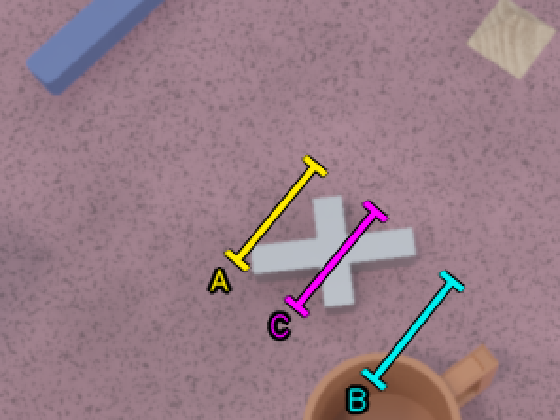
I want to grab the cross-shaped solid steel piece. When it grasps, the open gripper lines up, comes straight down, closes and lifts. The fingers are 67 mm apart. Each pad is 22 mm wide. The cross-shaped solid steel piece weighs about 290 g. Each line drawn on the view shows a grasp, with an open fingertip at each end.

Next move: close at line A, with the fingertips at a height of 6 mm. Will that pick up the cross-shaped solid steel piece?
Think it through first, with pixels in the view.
Open fingertips: [237, 260] and [315, 166]
Way in: clear.
The fingers overlap it by 13 mm from their tips.
They meet a corner or a slope.
That's too steep for friction to hold.
Answer: No
